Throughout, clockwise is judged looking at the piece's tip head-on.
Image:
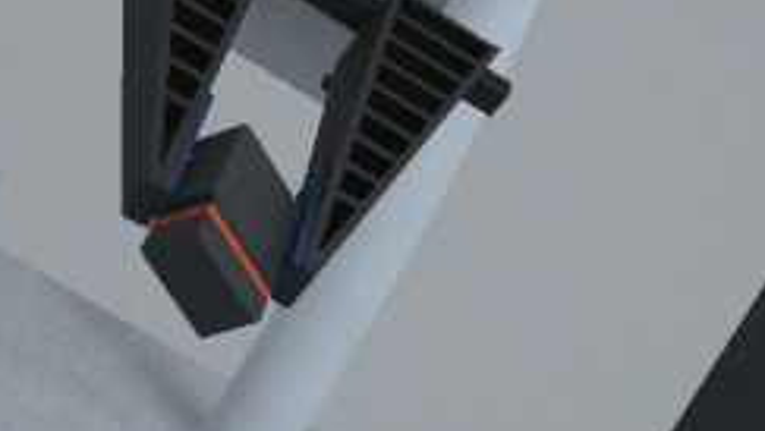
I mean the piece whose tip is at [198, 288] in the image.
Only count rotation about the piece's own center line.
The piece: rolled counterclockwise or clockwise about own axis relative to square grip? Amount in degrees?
30° clockwise
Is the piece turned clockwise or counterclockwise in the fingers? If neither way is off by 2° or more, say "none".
Clockwise
